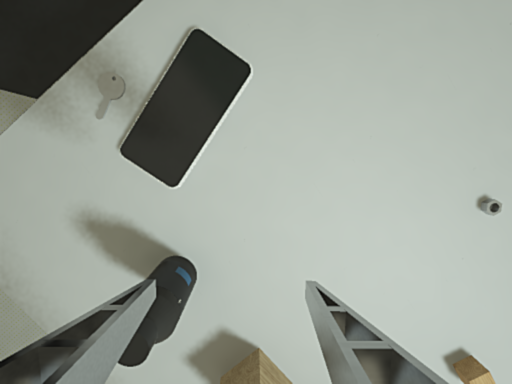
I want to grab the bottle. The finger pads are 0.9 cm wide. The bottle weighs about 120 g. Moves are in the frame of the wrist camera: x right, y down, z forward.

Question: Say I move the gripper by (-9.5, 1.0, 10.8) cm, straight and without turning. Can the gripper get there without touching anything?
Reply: Yes.

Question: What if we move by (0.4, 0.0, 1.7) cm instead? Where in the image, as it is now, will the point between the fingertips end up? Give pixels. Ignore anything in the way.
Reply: (241, 277)

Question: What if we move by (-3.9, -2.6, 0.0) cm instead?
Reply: (151, 236)

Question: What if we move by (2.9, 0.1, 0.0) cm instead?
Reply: (289, 291)

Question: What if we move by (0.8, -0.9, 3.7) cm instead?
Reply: (249, 252)
